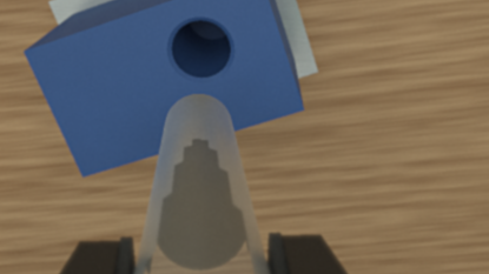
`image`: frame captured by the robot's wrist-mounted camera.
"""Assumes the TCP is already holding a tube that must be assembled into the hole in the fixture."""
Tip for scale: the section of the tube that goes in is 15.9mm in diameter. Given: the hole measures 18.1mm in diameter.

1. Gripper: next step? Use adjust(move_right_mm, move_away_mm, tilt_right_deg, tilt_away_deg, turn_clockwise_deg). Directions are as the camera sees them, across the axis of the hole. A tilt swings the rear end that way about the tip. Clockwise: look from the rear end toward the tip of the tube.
adjust(-4.9, -5.1, -3, 9, 0)
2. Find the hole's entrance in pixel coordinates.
(200, 50)
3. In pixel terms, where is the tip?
(198, 125)
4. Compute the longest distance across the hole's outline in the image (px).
60
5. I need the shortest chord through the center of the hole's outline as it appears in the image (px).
57
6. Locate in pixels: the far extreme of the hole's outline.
(193, 77)
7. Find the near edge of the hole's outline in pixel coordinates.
(208, 22)
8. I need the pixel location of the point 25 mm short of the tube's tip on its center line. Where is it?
(199, 154)
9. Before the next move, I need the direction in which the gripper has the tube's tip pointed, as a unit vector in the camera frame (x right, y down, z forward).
[-0.05, -0.23, 0.97]
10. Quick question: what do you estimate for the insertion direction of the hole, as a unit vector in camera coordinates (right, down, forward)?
[0.05, -0.37, 0.93]
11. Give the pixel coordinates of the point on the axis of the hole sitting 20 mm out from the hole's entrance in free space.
(194, 69)
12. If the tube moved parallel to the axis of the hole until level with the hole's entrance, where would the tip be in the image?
(211, 70)
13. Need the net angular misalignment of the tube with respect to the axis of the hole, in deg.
10
